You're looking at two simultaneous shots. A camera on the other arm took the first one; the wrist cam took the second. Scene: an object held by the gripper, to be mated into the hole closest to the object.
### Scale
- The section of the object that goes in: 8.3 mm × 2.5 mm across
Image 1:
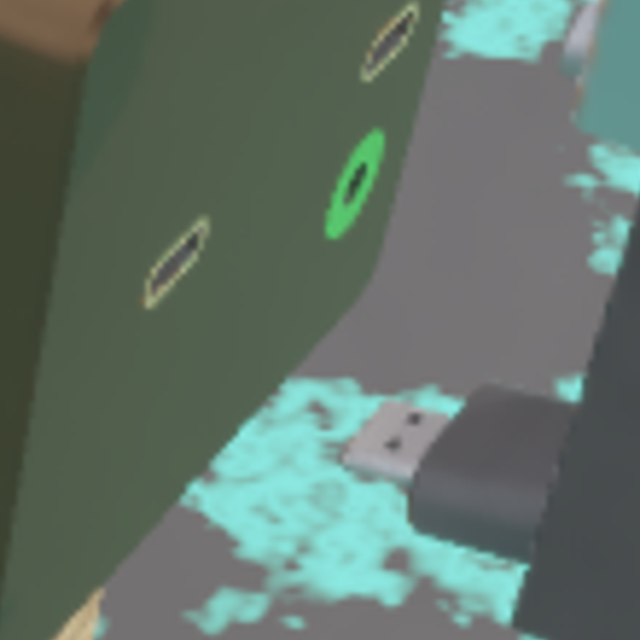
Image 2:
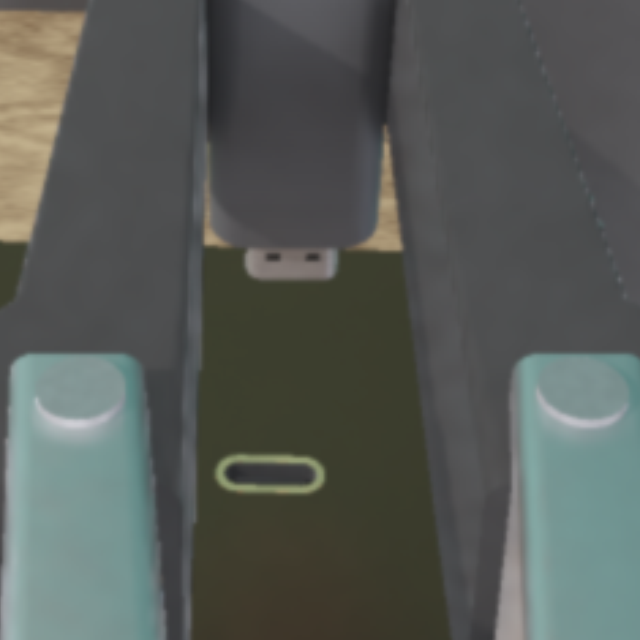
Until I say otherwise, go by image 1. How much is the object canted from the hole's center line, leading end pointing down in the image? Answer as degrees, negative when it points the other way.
8

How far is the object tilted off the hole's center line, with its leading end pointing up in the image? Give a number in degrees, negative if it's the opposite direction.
-8

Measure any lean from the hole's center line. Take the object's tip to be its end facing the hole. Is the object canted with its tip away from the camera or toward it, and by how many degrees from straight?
Tip away from the camera, 7°

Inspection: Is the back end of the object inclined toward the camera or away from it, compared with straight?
The back end is inclined 7° toward the camera.

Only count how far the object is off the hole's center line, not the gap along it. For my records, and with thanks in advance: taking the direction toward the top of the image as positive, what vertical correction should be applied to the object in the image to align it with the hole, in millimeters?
+6.6 mm

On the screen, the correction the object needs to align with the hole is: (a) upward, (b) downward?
(a) upward

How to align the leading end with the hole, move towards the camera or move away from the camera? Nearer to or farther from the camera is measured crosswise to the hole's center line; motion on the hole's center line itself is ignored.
Towards

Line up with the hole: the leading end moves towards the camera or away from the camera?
Towards
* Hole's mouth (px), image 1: (175, 262)
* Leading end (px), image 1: (363, 434)
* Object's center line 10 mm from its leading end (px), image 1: (485, 465)
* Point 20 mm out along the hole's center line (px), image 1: (406, 357)
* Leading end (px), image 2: (291, 269)
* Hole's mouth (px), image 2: (270, 474)
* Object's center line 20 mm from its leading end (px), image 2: (296, 117)
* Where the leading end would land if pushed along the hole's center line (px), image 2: (289, 419)
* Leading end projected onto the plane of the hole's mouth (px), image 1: (151, 343)
